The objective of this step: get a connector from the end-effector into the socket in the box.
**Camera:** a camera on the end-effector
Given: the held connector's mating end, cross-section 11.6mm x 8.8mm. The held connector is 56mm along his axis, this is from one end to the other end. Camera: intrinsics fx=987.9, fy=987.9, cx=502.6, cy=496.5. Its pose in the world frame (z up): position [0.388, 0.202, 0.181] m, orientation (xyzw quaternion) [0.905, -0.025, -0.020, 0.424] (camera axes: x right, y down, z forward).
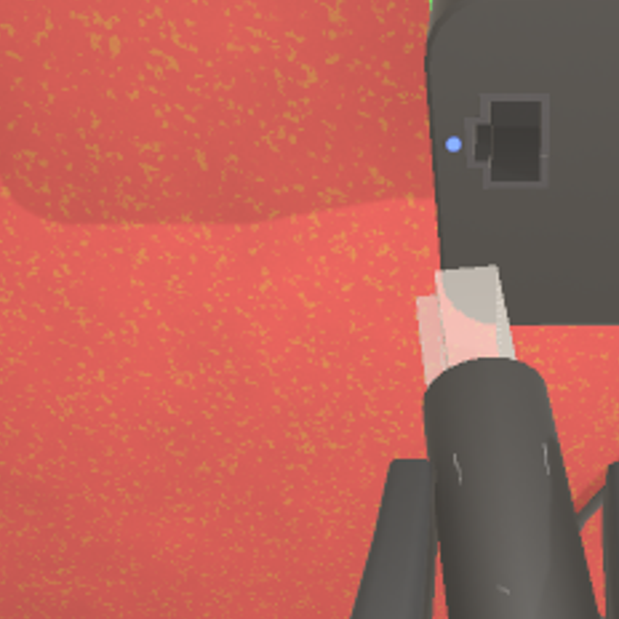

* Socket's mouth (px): [515, 142]
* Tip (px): [466, 307]
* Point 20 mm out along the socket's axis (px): [514, 228]
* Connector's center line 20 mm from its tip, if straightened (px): [459, 439]
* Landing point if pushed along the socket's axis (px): [478, 119]
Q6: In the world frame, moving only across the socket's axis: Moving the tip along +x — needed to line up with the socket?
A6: Yes
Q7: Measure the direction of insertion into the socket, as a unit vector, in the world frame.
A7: [0.00, 0.00, -1.00]
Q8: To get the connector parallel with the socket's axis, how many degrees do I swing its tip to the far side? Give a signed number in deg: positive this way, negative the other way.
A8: 3
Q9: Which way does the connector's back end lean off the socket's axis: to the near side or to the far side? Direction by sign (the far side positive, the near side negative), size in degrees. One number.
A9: 3
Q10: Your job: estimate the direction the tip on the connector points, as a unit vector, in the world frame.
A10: [-0.15, 0.06, -0.99]
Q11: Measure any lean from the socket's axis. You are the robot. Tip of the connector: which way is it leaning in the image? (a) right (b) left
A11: b
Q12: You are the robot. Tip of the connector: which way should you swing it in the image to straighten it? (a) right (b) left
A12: a
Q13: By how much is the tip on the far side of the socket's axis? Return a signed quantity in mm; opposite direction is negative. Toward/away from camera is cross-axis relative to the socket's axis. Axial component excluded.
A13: -3
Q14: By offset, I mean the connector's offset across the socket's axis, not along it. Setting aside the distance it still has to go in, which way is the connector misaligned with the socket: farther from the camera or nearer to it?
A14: Nearer
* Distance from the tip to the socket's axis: 6 mm
